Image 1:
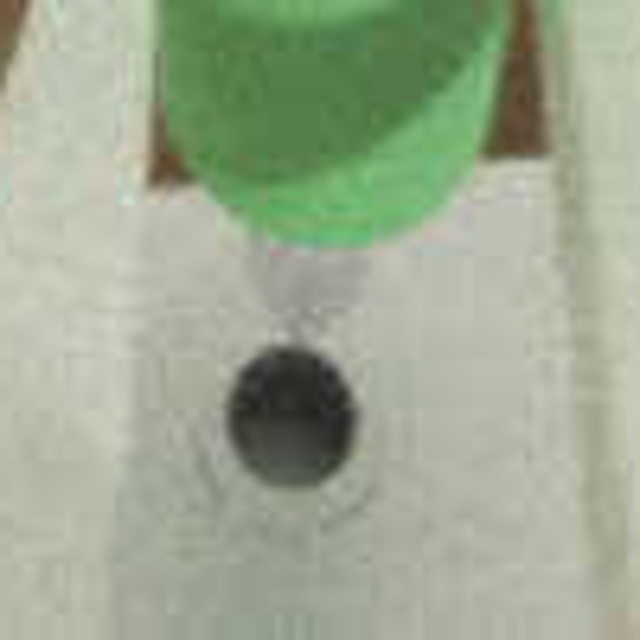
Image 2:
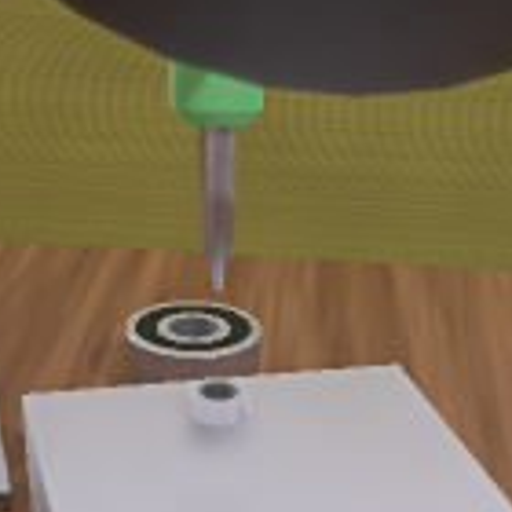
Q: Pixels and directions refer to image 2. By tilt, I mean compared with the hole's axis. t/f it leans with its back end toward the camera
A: false
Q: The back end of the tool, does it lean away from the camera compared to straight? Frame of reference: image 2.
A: Yes
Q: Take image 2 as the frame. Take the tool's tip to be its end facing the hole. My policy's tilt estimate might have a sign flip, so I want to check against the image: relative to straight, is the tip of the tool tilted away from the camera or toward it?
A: The tip is tilted toward the camera.
